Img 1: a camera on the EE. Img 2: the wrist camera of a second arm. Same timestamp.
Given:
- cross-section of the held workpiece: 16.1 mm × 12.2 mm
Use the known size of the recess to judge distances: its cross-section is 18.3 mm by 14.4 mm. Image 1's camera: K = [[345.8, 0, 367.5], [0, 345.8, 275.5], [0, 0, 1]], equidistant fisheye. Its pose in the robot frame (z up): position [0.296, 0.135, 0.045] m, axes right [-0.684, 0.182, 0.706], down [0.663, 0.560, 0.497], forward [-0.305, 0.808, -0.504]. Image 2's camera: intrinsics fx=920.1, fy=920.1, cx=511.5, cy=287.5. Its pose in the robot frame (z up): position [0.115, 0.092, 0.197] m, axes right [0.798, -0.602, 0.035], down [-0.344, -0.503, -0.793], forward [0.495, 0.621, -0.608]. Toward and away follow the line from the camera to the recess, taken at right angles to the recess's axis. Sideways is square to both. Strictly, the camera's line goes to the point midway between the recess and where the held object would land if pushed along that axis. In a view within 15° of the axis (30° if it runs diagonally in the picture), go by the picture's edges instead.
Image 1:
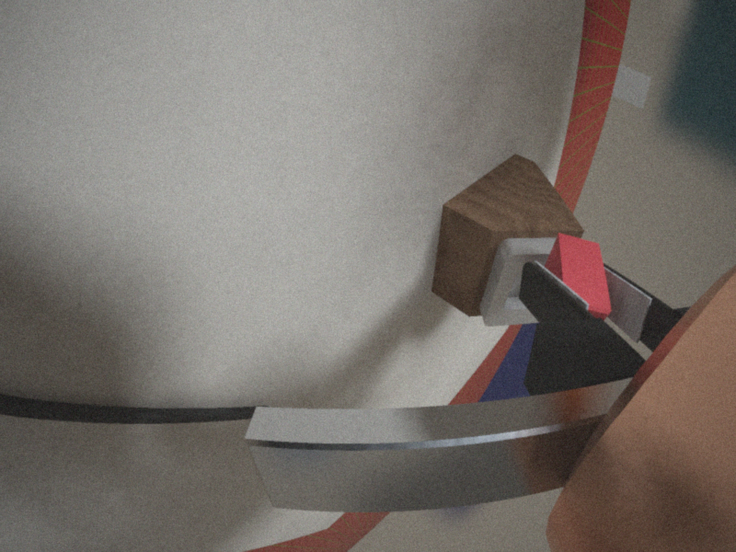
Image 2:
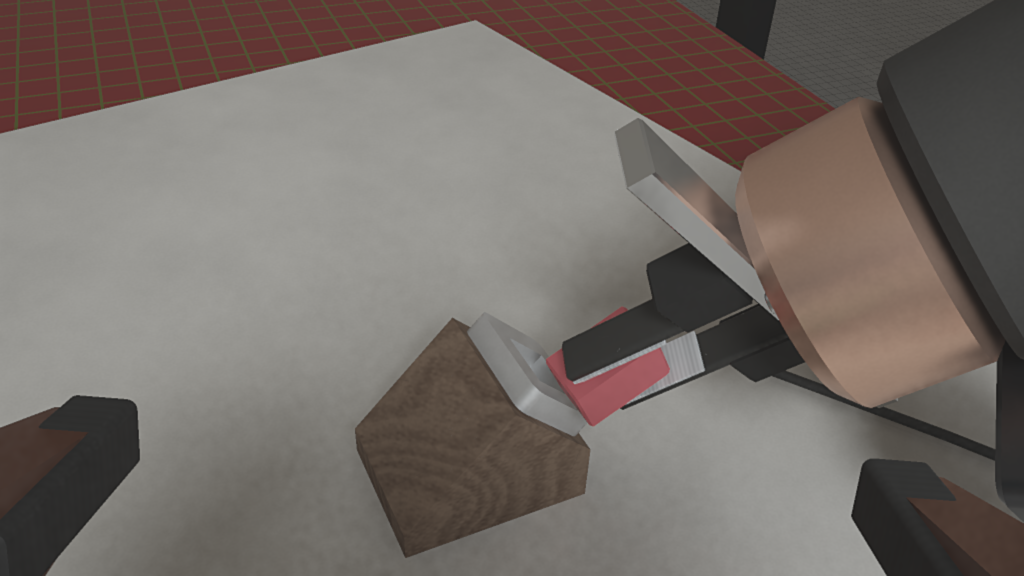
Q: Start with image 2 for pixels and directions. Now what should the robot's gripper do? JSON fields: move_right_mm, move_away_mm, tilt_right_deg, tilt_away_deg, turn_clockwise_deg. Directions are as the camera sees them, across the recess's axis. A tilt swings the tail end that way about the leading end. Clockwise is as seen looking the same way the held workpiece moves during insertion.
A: {"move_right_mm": -9.6, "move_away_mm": 15.6, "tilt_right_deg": -12, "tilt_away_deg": -16, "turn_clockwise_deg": 0}
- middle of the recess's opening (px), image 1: [530, 290]
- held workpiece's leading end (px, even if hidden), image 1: [568, 258]
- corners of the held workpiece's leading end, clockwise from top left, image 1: [559, 233], [595, 243], [576, 280], [543, 271]
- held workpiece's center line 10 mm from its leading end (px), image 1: [571, 284]
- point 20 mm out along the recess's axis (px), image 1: [550, 344]
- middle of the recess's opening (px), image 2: [540, 367]
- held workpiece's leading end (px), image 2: [567, 394]
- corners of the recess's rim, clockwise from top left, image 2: [508, 337], [541, 355], [572, 397], [539, 380]
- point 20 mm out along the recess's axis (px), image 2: [591, 312]
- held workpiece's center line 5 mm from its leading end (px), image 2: [584, 382]
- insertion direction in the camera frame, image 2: [-0.65, 0.73, 0.19]
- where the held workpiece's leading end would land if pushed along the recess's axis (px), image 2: [558, 403]
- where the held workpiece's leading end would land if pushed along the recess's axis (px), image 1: [564, 249]
